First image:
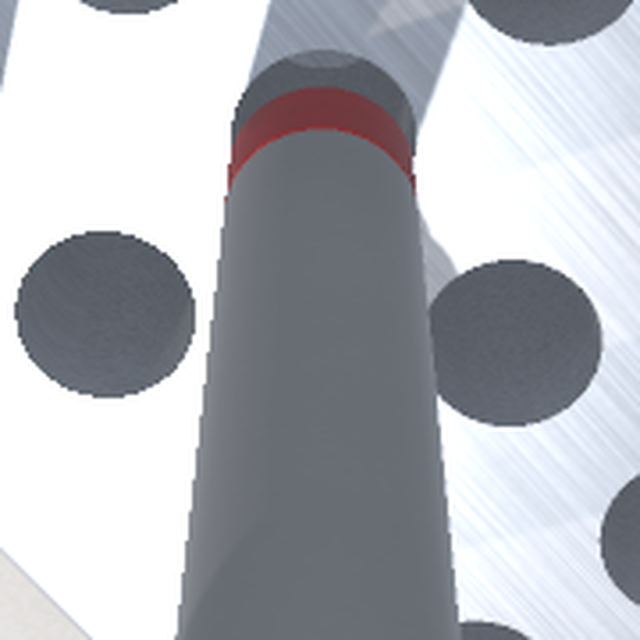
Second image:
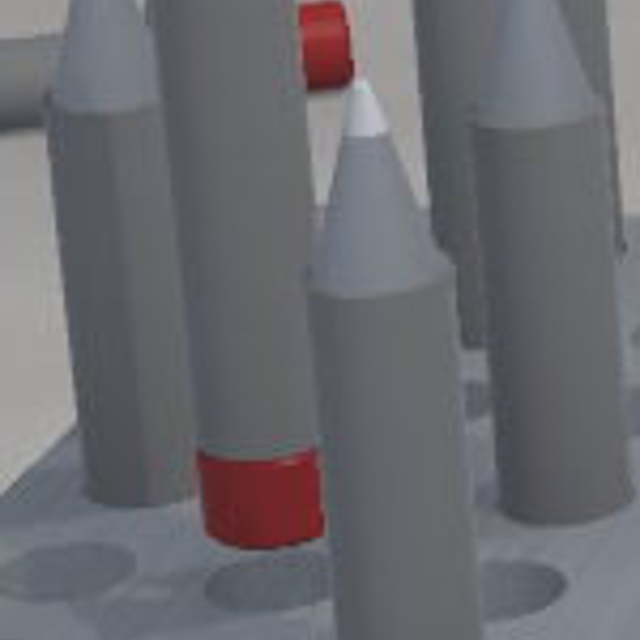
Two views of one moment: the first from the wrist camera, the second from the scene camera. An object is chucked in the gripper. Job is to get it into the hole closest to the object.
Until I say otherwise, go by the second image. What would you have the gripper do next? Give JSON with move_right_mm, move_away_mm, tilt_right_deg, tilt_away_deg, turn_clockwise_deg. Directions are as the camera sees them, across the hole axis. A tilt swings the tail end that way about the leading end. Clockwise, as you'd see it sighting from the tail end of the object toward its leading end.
{"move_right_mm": -0.3, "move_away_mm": 0.0, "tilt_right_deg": 0, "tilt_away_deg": 0, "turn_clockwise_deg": 0}

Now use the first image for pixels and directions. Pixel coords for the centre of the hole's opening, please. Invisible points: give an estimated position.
(323, 139)

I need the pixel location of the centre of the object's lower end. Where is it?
(321, 170)

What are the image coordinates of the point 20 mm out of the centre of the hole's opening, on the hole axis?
(322, 230)

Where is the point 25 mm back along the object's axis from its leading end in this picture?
(320, 297)

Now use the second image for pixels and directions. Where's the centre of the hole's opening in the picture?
(277, 581)

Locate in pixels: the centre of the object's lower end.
(274, 525)

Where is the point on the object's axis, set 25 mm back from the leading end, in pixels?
(253, 313)

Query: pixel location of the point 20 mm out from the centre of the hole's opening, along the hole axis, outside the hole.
(261, 414)

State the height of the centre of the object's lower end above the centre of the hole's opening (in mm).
7

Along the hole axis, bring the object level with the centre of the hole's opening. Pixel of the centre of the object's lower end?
(280, 581)

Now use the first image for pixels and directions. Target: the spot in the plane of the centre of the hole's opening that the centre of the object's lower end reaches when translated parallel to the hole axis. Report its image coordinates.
(321, 141)
